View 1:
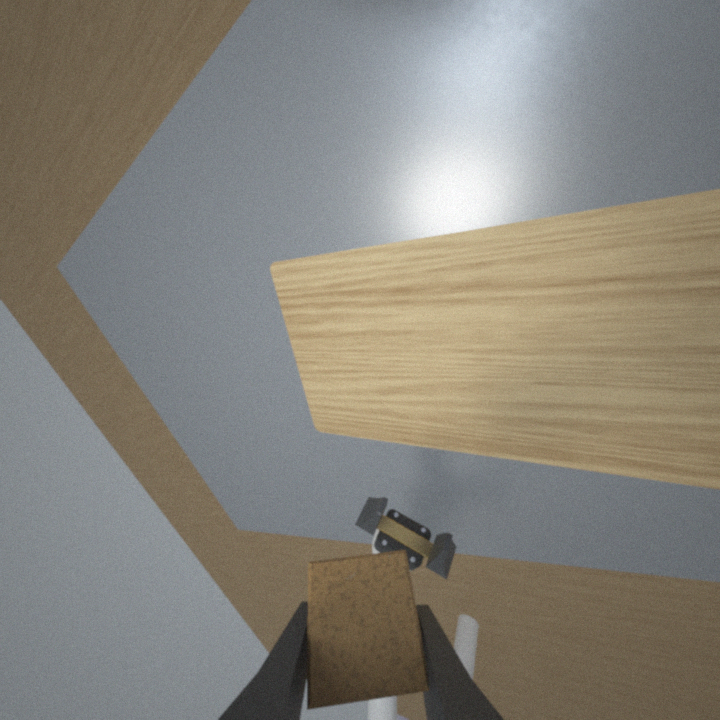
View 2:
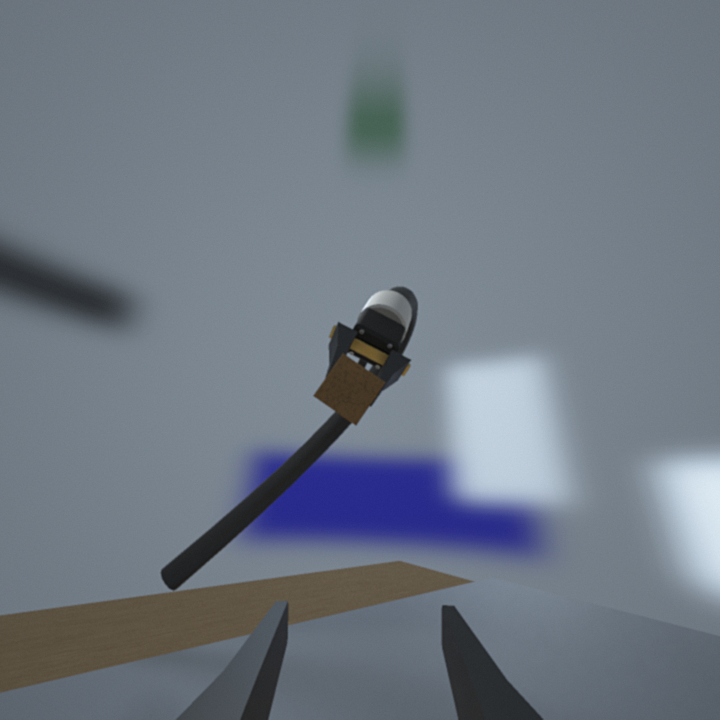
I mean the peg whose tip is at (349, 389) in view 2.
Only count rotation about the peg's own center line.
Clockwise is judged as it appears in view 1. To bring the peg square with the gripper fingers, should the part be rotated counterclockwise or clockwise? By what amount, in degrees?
clockwise, 7.2 degrees

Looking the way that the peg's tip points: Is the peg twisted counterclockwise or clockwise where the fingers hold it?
counterclockwise

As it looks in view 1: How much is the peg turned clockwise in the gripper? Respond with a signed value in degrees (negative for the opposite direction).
-7.2

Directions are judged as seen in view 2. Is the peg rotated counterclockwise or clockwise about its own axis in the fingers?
clockwise
